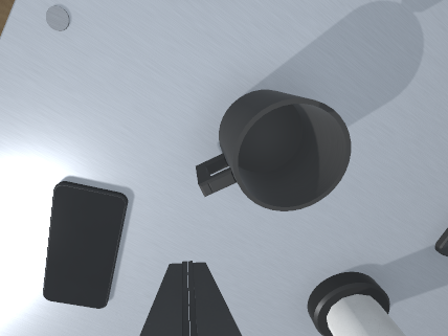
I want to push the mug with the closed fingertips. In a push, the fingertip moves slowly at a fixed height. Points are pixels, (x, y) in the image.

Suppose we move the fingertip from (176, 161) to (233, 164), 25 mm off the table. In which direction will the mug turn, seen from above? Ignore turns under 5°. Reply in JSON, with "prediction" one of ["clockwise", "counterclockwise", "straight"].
{"prediction": "counterclockwise"}
